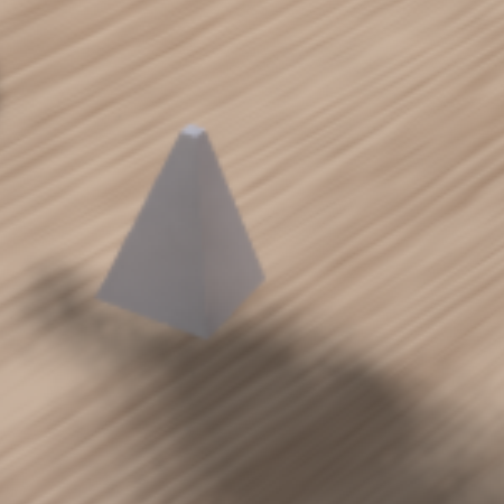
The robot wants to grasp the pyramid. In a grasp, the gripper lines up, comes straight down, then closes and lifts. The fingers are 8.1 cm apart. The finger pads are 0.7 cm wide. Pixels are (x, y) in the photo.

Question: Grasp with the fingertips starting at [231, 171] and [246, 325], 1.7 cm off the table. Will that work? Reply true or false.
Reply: false
